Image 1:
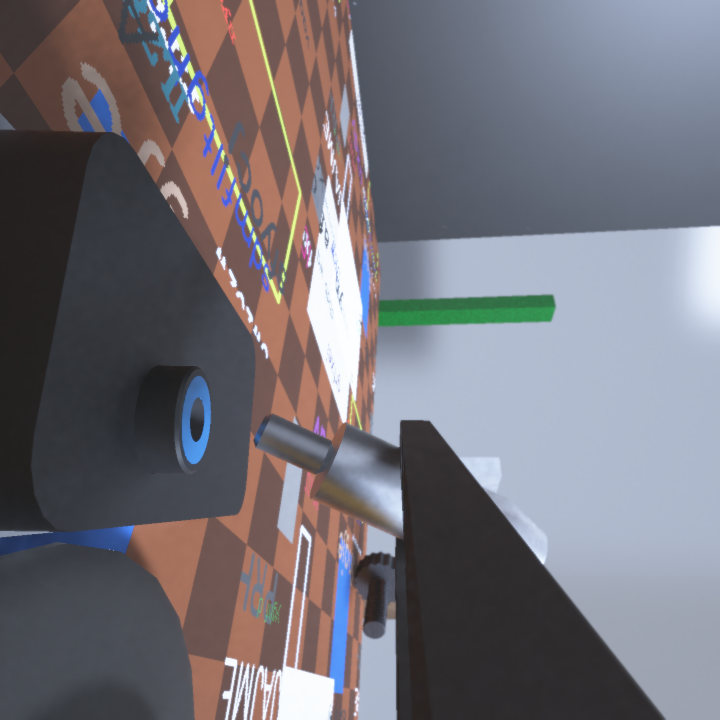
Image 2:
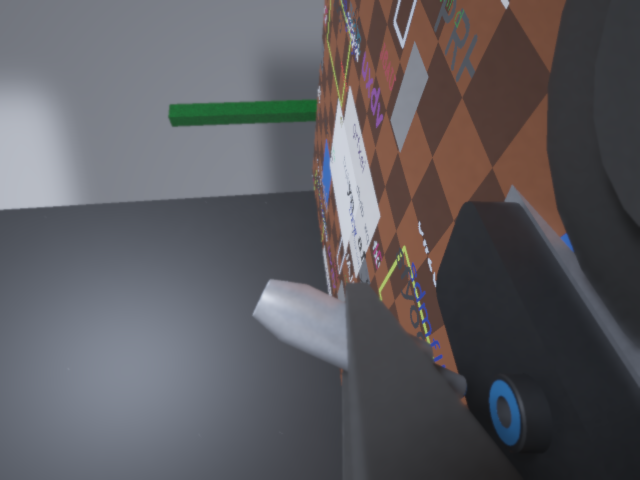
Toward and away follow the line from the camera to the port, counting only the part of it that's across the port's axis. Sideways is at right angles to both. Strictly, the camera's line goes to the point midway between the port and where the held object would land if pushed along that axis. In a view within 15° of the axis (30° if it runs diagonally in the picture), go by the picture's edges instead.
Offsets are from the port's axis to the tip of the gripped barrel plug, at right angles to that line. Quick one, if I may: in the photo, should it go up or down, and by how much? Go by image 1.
Up, 1.0 mm

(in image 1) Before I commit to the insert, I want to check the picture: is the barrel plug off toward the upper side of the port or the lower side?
It's off toward the lower side in the picture.

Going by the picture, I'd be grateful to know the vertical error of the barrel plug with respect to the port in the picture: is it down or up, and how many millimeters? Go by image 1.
Down, 1.0 mm

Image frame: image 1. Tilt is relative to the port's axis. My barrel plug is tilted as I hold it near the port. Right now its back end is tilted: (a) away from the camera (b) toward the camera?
a

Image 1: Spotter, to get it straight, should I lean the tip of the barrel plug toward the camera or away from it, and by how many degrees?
Away from the camera, 9.9°

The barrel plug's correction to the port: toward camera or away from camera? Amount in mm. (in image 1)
Toward camera, 4.1 mm.

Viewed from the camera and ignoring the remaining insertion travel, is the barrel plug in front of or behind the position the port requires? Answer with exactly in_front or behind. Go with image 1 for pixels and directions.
behind

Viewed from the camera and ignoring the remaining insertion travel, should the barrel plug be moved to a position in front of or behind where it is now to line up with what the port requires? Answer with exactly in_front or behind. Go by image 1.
in_front

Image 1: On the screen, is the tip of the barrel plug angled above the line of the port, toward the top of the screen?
Yes

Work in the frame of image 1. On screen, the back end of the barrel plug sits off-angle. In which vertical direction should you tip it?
Up
